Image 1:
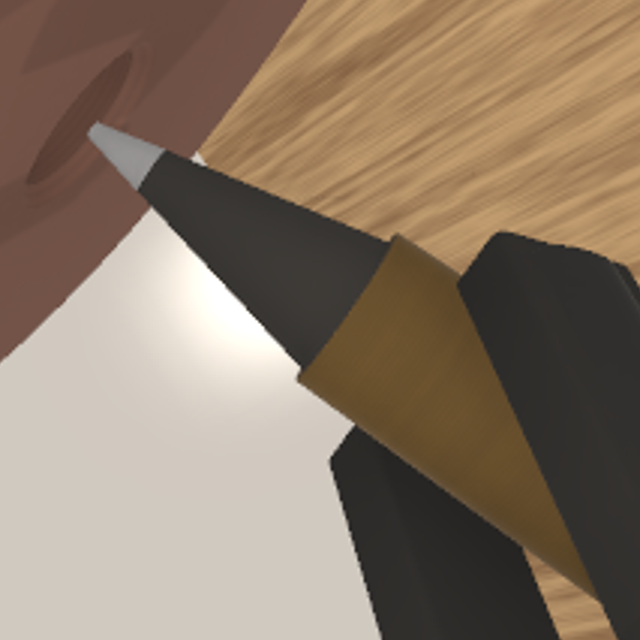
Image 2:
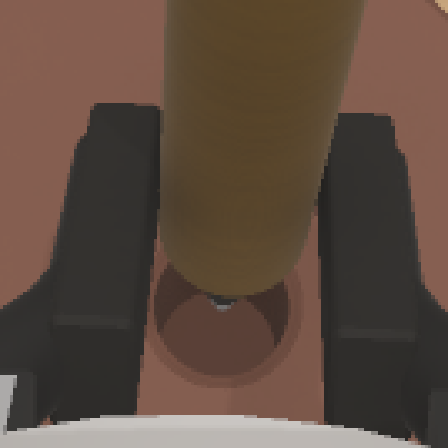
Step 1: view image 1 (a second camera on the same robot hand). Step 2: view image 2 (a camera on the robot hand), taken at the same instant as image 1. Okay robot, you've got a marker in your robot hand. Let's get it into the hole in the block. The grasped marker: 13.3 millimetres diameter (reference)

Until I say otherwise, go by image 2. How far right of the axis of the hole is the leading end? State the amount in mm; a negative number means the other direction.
0.0
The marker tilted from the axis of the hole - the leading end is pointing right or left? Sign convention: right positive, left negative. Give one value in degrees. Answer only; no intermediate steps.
-1
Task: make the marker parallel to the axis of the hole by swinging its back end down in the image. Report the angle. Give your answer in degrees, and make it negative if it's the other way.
7
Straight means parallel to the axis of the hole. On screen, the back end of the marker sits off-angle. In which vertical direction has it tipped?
Up
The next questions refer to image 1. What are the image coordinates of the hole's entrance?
[90, 126]
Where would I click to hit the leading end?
[92, 129]
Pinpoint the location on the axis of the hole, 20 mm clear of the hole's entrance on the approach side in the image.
[305, 293]
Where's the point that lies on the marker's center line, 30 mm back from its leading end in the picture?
[440, 372]
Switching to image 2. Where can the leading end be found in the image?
[221, 303]
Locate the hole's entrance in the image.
[221, 303]
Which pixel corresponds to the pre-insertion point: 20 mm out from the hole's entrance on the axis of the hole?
[225, 259]
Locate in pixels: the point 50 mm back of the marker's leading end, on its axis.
[251, 90]
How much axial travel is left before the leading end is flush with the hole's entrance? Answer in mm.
0.2 mm
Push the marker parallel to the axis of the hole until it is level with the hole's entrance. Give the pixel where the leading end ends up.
[221, 304]
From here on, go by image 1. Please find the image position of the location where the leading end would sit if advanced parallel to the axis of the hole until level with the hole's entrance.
[89, 127]
